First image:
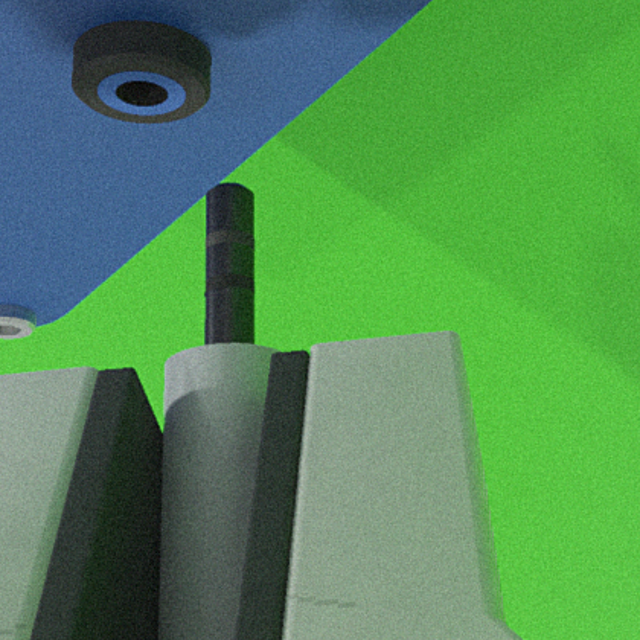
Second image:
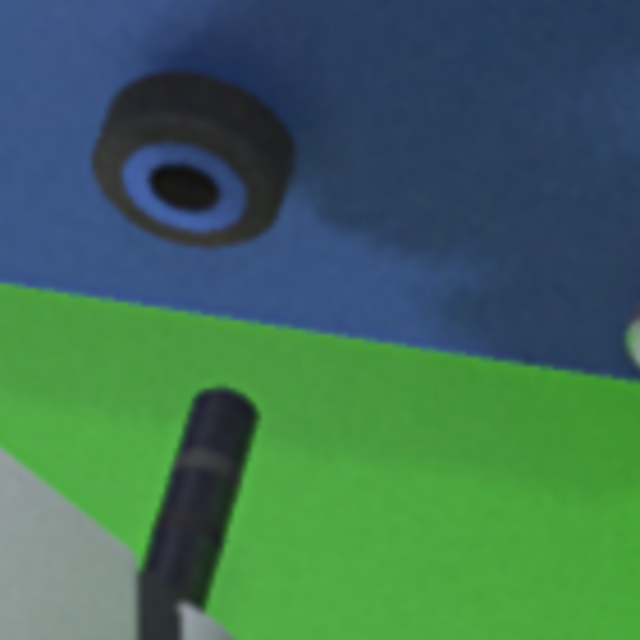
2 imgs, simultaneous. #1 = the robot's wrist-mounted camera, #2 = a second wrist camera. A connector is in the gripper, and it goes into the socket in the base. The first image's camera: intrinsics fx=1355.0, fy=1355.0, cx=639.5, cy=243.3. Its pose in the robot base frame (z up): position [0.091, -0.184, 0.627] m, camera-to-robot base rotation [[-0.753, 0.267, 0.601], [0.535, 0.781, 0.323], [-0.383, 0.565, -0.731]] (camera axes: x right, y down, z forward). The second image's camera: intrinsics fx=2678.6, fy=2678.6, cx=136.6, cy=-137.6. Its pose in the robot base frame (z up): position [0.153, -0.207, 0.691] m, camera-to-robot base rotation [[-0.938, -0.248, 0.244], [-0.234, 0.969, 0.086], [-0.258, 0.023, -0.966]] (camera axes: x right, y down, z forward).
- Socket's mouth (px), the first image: (141, 93)
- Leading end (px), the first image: (230, 189)
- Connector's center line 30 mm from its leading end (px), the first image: (229, 593)
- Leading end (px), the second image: (228, 402)
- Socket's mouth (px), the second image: (184, 187)
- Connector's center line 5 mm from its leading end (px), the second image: (203, 485)
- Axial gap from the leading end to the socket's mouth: 8.8 mm
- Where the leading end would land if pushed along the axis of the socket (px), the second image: (268, 267)
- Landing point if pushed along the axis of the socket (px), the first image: (231, 88)
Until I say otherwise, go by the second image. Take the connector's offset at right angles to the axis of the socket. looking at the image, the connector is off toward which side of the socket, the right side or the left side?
the right side
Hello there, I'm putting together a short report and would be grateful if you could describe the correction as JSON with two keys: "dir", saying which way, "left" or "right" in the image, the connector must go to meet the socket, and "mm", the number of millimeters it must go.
{"dir": "left", "mm": 5.4}
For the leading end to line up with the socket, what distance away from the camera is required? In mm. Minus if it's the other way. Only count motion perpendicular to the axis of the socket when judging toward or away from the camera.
-4.1
